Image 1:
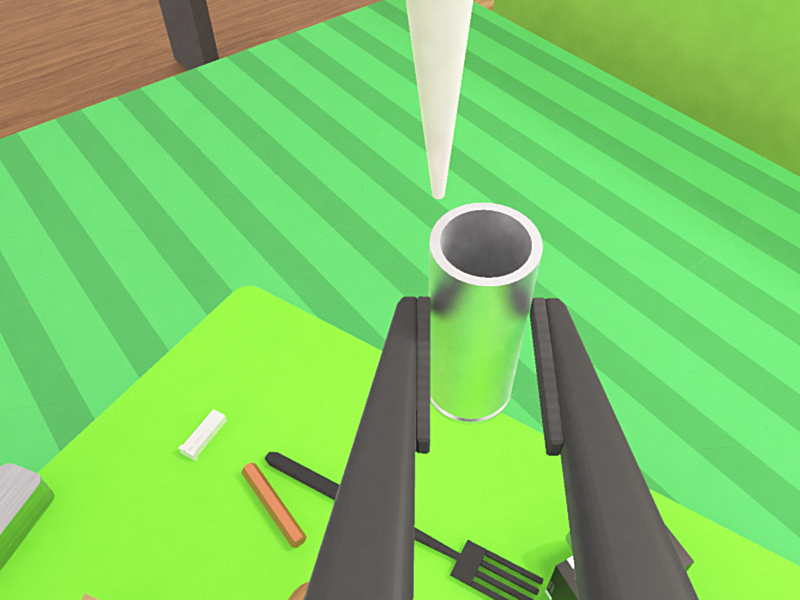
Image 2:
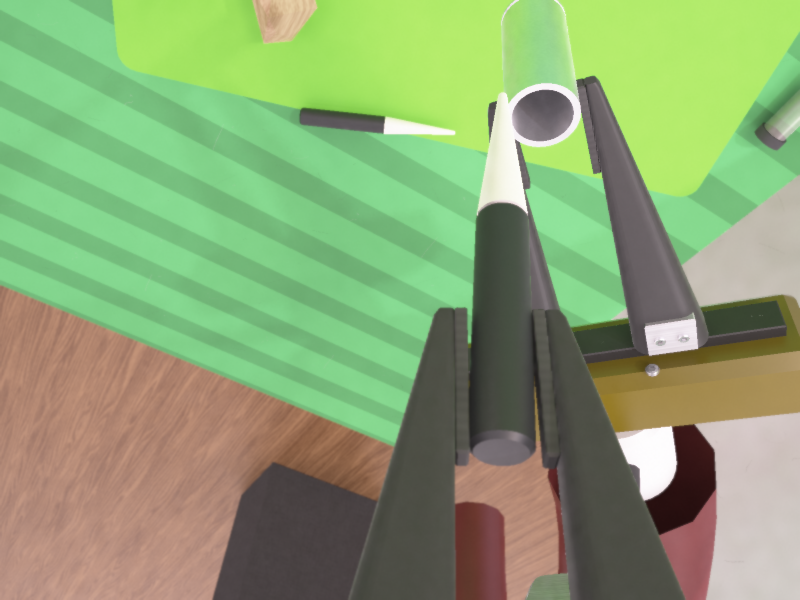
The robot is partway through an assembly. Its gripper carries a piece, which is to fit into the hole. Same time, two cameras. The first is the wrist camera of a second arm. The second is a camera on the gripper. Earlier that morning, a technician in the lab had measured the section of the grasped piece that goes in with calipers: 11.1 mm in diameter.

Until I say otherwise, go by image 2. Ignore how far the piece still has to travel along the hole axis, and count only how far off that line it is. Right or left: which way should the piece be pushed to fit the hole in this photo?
It should be pushed to the right.
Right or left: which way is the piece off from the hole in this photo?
It's off to the left.
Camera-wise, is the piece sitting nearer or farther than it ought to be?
nearer
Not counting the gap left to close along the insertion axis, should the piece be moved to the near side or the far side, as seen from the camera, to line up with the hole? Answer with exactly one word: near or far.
far
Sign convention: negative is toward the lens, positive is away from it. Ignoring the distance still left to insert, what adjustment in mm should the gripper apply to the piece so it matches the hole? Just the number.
8.8
